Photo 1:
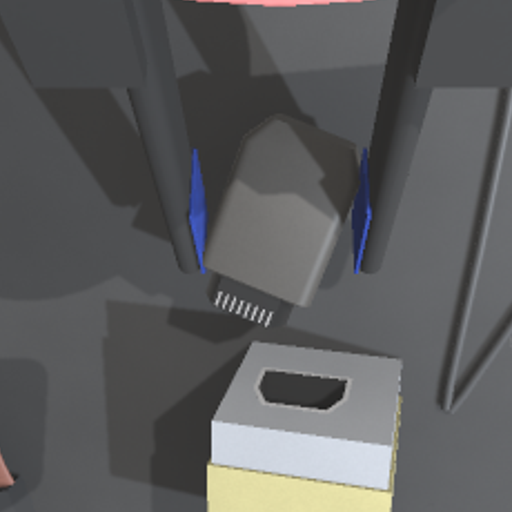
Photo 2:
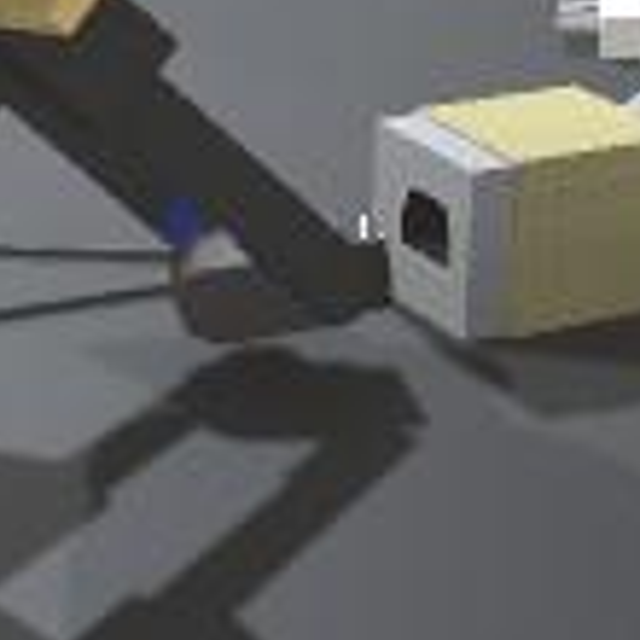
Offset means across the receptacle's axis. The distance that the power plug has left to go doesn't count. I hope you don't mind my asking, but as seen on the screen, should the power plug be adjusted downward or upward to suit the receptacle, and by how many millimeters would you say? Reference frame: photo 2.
Upward, 5.5 mm
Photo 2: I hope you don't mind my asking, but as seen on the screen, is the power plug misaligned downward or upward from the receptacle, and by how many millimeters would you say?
Downward, 5.5 mm
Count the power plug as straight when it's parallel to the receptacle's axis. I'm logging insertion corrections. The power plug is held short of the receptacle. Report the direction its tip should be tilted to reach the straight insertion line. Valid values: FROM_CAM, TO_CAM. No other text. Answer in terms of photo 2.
FROM_CAM
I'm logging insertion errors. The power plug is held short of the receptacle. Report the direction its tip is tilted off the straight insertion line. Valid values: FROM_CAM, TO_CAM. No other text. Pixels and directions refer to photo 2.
TO_CAM
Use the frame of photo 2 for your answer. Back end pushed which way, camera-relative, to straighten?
Toward the camera.
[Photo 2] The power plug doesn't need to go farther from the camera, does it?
Yes, it does.
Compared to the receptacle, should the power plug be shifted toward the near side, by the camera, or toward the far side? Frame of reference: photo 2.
Toward the far side, 12.8 mm.
